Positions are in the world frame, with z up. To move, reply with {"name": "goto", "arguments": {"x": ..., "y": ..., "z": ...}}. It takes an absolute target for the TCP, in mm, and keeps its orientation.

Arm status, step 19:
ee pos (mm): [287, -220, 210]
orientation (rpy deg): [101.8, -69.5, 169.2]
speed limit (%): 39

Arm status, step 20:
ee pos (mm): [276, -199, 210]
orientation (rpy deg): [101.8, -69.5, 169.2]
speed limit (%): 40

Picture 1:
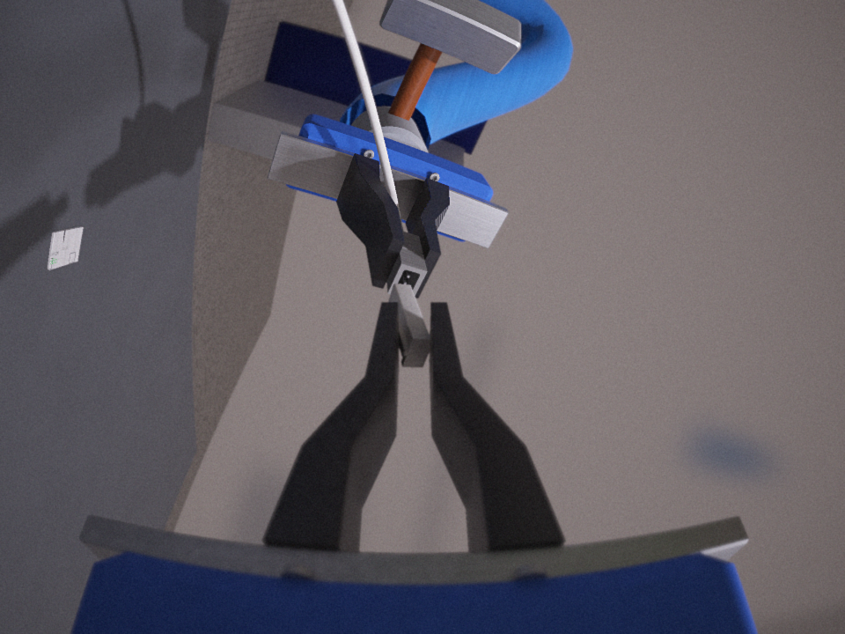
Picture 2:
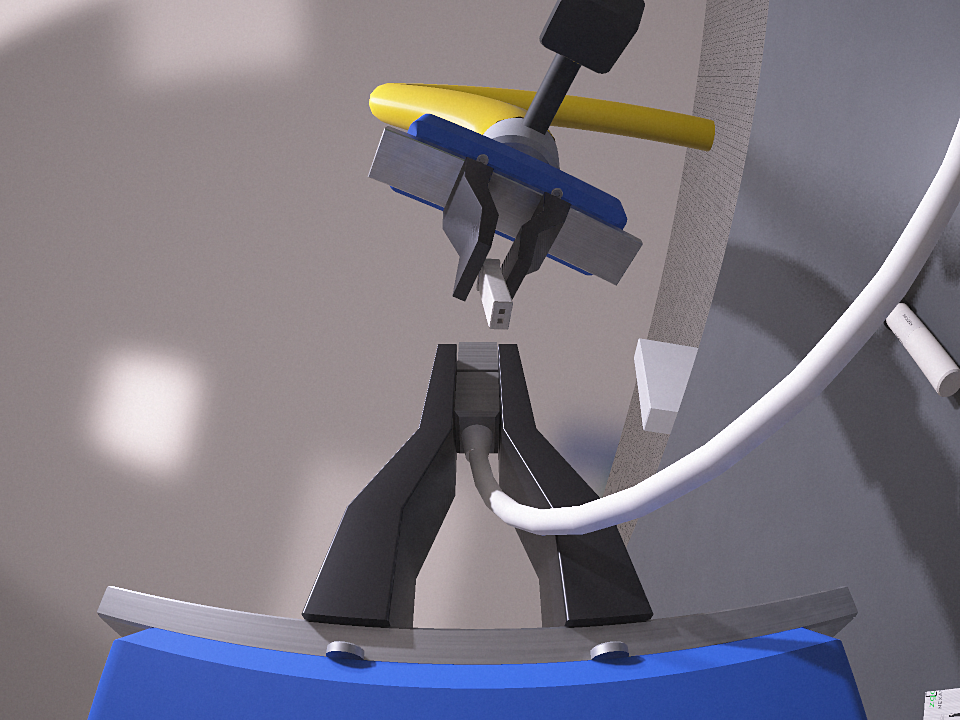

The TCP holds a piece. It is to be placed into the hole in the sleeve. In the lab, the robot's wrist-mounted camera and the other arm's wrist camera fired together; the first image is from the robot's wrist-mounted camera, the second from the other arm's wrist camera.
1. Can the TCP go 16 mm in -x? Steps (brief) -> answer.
Now at [276, -199, 210]
Move by [-16, 0, 0]
x: 276 - 16 = 260
y: -199 + 0 = -199
z: 210 + 0 = 210
=> {"name": "goto", "arguments": {"x": 260, "y": -199, "z": 210}}
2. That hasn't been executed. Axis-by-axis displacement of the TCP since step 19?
[-11, 21, 0]
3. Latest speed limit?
40%
